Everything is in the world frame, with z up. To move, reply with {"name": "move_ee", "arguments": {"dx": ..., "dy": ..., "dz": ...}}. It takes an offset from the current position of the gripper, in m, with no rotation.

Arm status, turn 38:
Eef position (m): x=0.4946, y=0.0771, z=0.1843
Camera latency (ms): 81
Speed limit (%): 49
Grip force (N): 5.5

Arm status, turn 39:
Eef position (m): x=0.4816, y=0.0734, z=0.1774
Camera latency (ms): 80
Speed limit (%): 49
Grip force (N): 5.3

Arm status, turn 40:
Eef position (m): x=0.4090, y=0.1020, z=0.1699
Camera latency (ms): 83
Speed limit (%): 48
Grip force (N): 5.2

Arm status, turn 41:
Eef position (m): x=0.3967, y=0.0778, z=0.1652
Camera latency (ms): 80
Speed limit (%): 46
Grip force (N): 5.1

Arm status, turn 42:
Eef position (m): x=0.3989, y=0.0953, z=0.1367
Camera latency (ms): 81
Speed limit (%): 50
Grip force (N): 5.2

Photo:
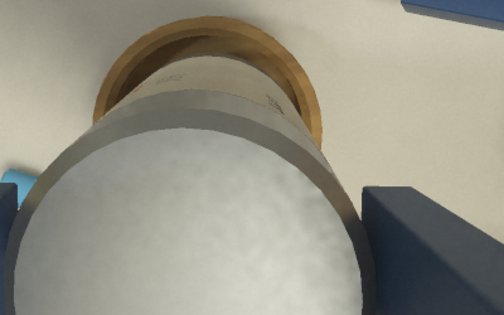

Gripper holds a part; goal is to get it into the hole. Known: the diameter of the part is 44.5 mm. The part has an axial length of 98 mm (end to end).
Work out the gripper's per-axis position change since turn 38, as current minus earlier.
x=-0.0957, y=0.0182, z=-0.0476

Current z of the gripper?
0.1367
